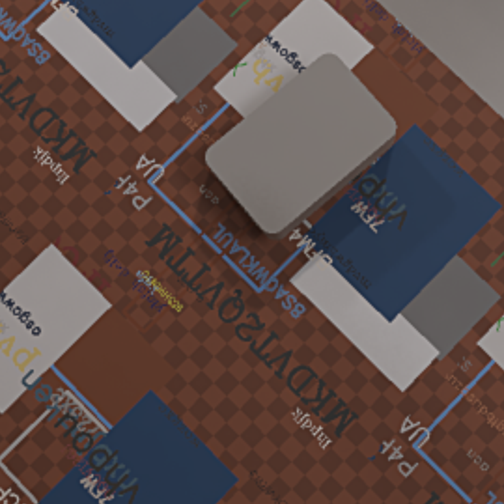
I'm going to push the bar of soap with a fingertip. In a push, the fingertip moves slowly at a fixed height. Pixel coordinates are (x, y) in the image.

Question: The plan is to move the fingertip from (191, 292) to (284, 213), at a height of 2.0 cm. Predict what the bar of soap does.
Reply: It slides, and turns counterclockwise by about 15° (seen from above).
